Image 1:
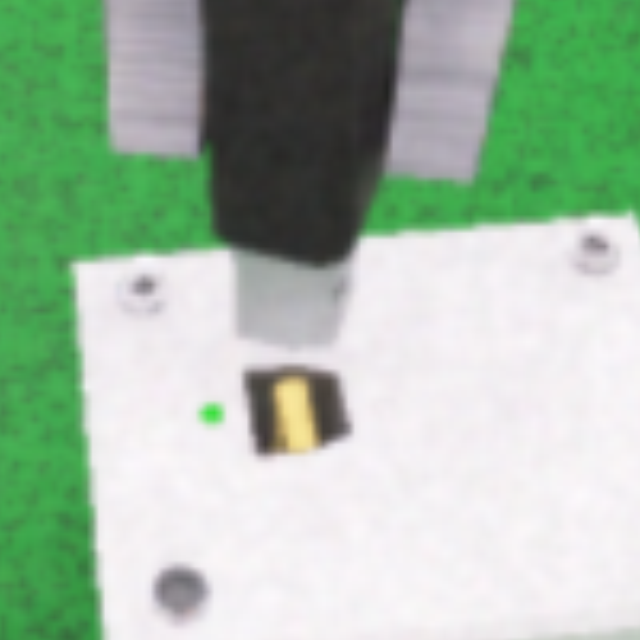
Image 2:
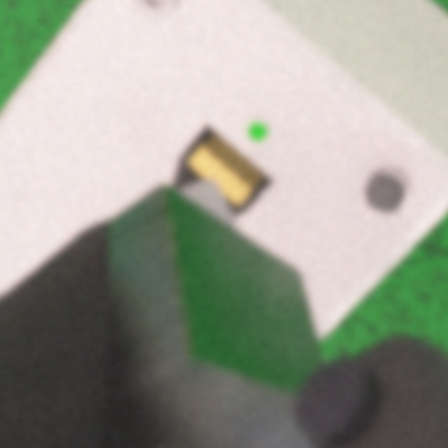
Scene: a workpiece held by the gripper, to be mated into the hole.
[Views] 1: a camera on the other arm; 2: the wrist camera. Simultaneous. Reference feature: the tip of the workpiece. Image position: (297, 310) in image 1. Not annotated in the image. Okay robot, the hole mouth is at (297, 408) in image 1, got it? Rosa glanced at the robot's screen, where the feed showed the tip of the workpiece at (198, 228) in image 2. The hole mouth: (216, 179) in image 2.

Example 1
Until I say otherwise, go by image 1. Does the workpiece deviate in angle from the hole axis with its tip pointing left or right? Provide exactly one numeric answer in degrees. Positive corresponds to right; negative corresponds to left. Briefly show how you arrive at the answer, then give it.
Tip at (297, 310)
20 mm back along its center line: (298, 119)
If it were straight, that would be at (311, 117)
The difference has a component of 12.6 px left
At about 15.05 px/mm, that's 12.6 / 15.05 = 0.8 mm
Its rear end leans asin(0.8 / 20) = 2° that way, so its tip points right
=> +2
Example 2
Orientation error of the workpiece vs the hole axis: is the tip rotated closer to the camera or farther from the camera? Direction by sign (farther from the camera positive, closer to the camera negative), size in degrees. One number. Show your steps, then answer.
Tip at (297, 310)
20 mm back along its center line: (298, 119)
If it were straight, that would be at (311, 117)
The difference has a component of 2.3 px closer to the camera
At about 10.37 px/mm, that's 2.3 / 10.37 = 0.2 mm
Its rear end leans asin(0.2 / 20) = 1° that way, so its tip points farther from the camera
=> +1
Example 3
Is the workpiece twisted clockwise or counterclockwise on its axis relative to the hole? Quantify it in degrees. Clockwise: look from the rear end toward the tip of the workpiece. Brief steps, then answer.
Across its tip, its midline runs from (251, 299) to (344, 321)
Matched to the hole, that would run from (249, 316) to (345, 304)
So it's rolled about 26° clockwise
=> Clockwise, 26°
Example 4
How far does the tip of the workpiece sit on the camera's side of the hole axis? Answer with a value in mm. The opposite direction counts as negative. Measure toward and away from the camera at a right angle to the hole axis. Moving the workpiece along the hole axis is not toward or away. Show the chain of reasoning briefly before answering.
Image 1: tip at (297, 310), hole at (297, 408)
Image 2: tip at (198, 228), hole at (216, 179)
Let g be the gap along the axis, d the offset away from image 1's camera, and s the offset to the right in image 1
s ≈ -0.5 mm
In image 1 it looks 7.3 mm out along the axis: 0.59 g + 0.8 d = 7.3
In image 2 it looks 2.0 mm across the axis (right is positive): 0.99 d - 0.15 s = 2.0
Solving: g = 9.7 mm, d = 1.9 mm
=> -1.9
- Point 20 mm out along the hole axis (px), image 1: (310, 237)
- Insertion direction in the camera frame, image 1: [-0.03, 0.69, 0.72]
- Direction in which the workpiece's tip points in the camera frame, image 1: [0.02, 0.69, 0.73]
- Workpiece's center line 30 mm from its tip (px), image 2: (60, 367)
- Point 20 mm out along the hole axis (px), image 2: (136, 257)
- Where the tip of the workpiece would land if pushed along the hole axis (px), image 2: (233, 192)
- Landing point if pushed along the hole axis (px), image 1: (292, 387)
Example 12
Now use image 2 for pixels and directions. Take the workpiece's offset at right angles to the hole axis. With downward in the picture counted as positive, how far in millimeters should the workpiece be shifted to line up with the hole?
-1.1 mm
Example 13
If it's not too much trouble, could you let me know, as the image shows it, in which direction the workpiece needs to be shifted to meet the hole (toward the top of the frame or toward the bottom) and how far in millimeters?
Toward the top of the frame, 1.1 mm
